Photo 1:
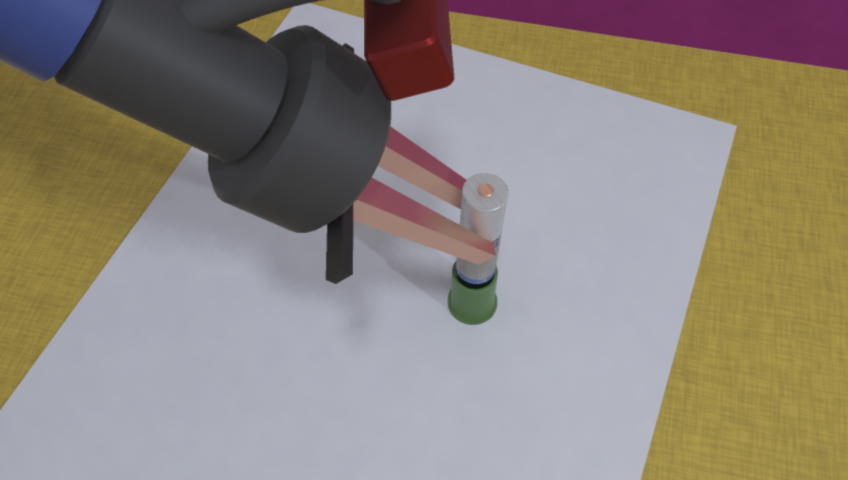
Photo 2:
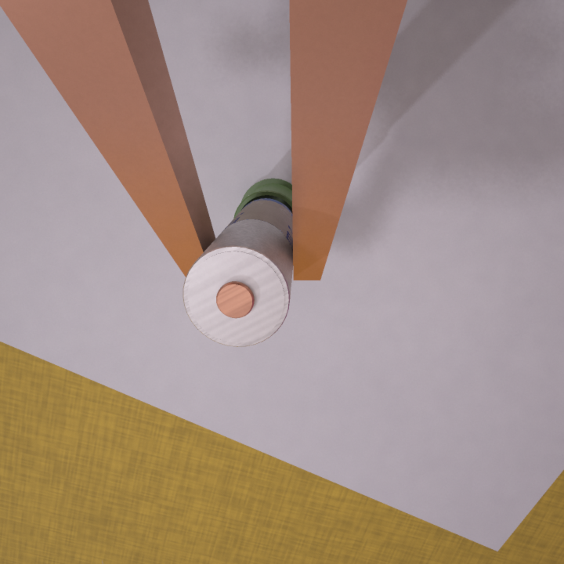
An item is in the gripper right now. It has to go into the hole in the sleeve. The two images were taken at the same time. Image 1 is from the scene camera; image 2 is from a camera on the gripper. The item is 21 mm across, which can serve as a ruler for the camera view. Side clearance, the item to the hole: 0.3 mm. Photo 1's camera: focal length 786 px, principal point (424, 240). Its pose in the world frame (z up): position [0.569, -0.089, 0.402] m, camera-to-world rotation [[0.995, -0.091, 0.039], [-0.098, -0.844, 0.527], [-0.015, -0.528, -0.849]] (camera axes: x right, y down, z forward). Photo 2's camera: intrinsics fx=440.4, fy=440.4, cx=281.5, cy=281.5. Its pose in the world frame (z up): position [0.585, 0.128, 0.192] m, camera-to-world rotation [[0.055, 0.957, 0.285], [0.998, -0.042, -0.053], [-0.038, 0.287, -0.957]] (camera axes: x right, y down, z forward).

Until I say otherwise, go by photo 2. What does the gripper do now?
It's lined up and straight, so push it straight in.
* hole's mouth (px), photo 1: (474, 271)
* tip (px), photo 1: (475, 266)
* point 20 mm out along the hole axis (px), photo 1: (476, 252)
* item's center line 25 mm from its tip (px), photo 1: (478, 242)
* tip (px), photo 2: (266, 228)
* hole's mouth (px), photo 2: (267, 225)
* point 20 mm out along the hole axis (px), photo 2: (262, 236)
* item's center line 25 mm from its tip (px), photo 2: (258, 245)
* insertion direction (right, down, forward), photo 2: [0.04, -0.29, 0.96]
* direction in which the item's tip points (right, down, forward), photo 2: [0.05, -0.31, 0.95]
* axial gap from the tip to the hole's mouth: 5.2 mm
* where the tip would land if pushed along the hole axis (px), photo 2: (267, 226)
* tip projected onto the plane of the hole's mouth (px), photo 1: (475, 271)
